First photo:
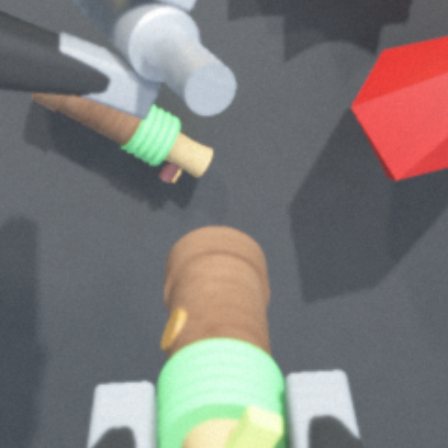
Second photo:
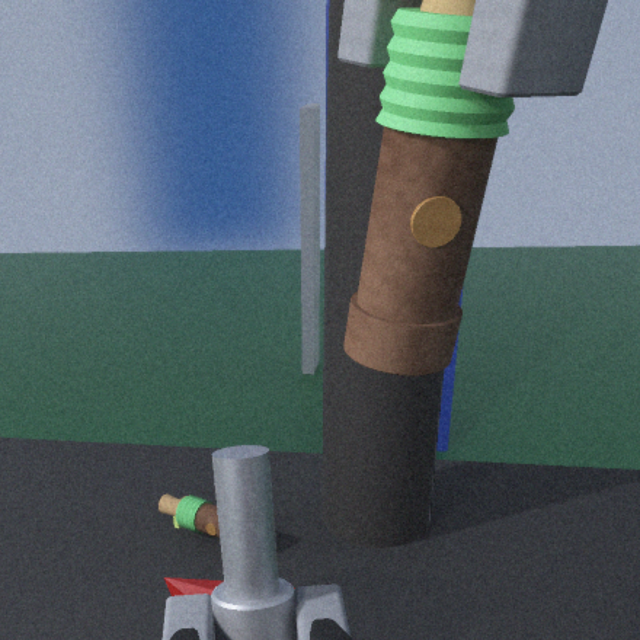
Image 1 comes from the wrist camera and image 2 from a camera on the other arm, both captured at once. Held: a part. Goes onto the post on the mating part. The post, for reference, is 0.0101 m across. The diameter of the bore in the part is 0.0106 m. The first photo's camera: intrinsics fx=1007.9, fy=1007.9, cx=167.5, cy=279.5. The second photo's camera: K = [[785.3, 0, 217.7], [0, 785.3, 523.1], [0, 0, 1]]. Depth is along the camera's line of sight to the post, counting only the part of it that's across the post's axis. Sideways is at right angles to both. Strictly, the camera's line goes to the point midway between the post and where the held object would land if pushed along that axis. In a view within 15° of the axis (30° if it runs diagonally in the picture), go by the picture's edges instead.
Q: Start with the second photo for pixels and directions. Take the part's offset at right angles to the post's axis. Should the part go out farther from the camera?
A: No

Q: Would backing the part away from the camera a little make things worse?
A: Yes

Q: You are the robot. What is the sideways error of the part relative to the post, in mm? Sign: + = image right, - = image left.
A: +28 mm

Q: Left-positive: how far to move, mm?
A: 28 mm

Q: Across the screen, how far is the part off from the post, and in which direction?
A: 28 mm to the right

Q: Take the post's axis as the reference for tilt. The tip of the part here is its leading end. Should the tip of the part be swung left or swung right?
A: It should be swung right.

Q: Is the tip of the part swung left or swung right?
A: It's swung left.

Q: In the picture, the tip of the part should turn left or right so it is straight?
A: right

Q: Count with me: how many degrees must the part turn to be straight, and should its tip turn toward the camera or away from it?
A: 17.1 degrees, toward the camera.
